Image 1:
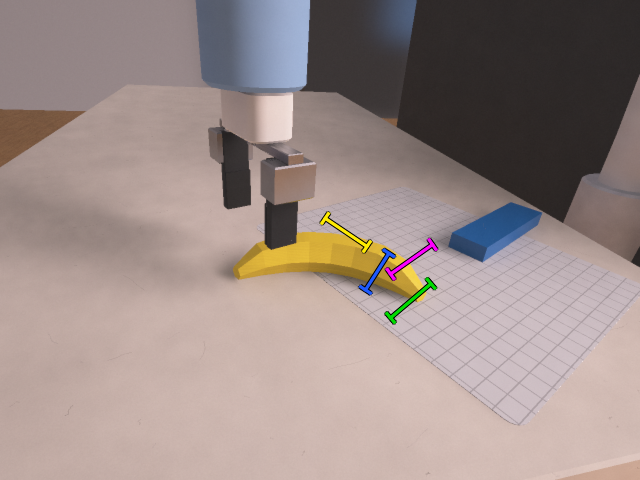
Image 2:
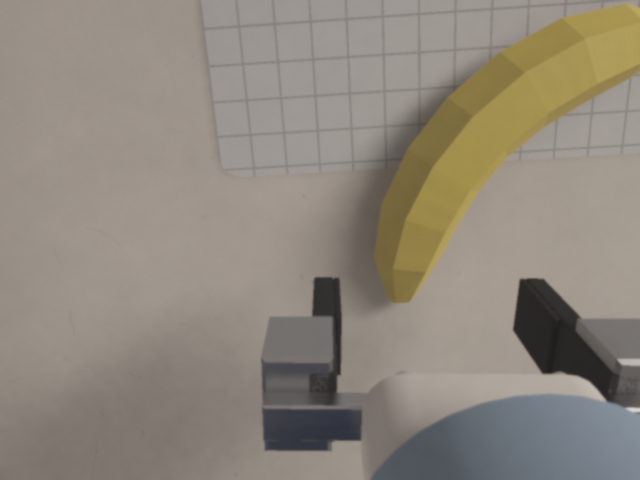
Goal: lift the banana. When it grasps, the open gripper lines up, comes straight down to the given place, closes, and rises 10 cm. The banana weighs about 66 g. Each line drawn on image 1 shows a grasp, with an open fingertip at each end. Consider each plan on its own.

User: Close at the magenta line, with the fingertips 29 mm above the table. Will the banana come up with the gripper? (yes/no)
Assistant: no

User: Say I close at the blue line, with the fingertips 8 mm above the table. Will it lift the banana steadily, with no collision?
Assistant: Yes
